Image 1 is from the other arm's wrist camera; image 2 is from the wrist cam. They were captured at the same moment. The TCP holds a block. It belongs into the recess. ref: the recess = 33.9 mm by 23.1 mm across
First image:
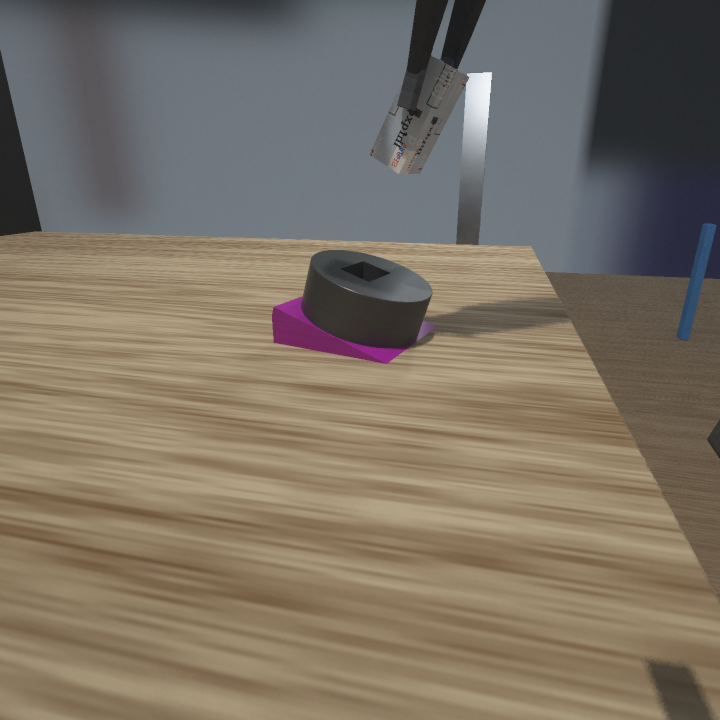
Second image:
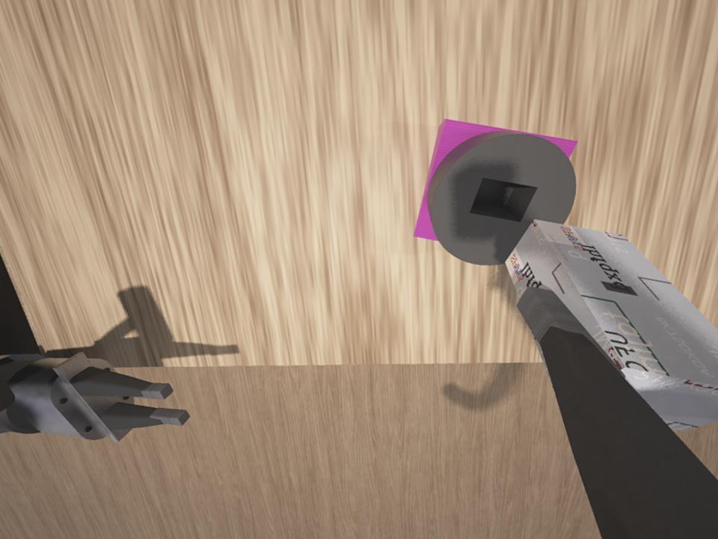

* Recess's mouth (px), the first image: (366, 271)
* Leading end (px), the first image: (395, 164)
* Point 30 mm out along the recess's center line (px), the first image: (377, 228)
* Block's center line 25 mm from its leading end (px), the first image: (414, 124)
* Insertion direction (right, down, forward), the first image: [-0.26, 0.84, 0.47]
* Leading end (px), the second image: (559, 249)
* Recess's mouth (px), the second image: (502, 200)
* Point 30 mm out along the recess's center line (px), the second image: (520, 216)
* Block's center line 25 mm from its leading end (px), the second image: (588, 294)
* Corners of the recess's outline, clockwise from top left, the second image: (482, 177), (537, 187), (520, 222), (469, 212)
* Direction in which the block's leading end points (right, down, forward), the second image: [0.16, -0.67, 0.72]
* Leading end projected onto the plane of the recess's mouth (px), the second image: (502, 200)
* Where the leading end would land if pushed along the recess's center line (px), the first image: (366, 271)

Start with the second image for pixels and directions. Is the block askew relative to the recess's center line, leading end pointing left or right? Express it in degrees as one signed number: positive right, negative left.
1

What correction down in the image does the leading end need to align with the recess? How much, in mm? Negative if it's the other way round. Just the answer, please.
0

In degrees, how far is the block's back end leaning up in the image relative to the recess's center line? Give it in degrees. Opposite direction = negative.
-12

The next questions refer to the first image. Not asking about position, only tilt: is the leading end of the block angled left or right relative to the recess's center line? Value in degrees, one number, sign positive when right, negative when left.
-11

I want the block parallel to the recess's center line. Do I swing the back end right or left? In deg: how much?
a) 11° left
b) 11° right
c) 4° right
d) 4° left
a
